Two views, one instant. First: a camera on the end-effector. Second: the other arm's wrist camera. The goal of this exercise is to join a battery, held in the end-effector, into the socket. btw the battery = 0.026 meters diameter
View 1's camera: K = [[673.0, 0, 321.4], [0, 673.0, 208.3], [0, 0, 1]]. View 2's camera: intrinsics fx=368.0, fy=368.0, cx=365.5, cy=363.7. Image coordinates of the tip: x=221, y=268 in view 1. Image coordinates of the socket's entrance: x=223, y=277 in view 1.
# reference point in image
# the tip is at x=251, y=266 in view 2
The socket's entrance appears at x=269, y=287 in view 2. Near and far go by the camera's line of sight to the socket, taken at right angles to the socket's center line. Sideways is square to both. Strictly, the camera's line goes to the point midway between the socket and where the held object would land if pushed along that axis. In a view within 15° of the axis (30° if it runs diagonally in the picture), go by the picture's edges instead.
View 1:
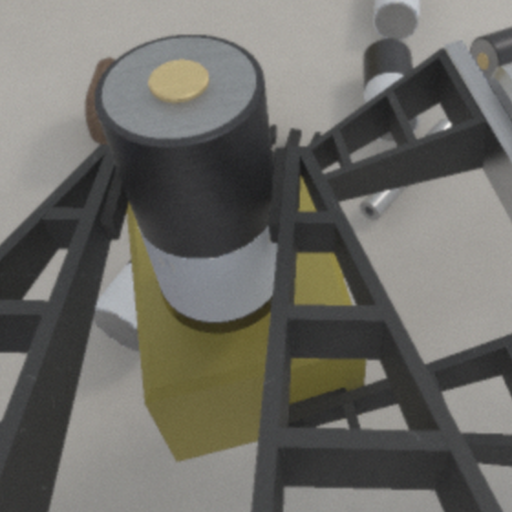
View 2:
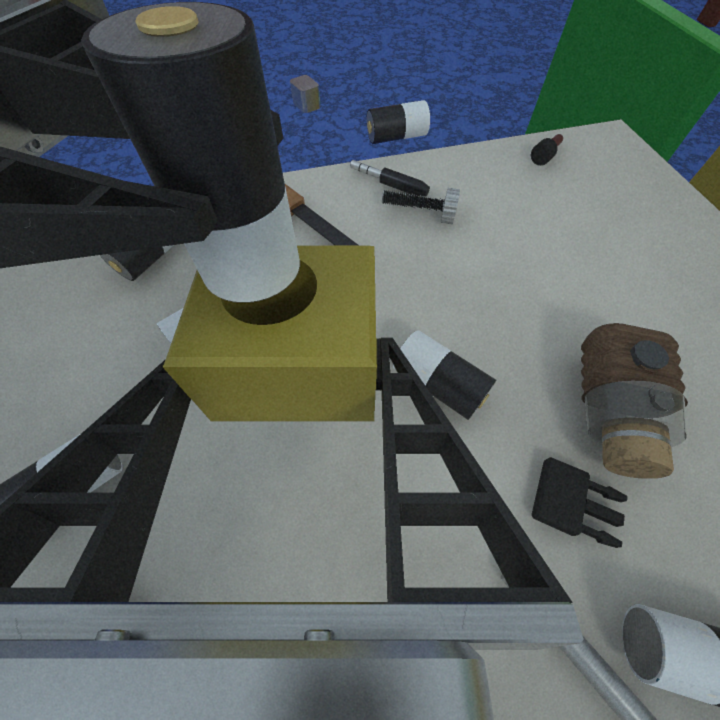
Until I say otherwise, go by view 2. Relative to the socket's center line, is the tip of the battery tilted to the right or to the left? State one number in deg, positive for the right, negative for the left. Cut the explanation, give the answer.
0

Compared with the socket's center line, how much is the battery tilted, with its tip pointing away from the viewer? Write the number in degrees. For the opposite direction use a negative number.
0

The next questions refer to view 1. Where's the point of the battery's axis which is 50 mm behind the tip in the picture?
x=179, y=84

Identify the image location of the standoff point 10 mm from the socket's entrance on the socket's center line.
x=217, y=251

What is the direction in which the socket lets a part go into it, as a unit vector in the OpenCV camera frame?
[0.02, 0.63, 0.78]

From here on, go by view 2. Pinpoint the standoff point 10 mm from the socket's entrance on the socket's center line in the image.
x=261, y=260

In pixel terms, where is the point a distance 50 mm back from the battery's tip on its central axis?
x=169, y=26

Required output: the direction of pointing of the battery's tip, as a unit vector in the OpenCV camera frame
[0.00, 0.53, 0.85]

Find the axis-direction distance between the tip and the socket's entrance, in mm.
8.0 mm

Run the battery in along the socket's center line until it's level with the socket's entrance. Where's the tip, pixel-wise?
x=259, y=287

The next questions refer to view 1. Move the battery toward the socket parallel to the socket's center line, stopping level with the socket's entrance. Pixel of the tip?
x=226, y=288
